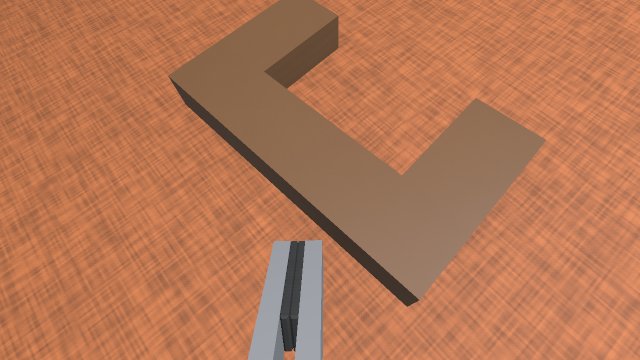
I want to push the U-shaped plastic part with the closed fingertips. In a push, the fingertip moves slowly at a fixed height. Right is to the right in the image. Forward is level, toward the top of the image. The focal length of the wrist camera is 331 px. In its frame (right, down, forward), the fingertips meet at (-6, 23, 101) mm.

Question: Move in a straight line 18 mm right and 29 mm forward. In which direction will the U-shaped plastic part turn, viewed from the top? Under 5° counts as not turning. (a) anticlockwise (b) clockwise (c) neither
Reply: a

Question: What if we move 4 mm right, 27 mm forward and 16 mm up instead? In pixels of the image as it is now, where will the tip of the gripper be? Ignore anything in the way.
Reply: (311, 151)

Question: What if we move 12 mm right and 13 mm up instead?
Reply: (340, 244)

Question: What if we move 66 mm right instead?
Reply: (521, 254)
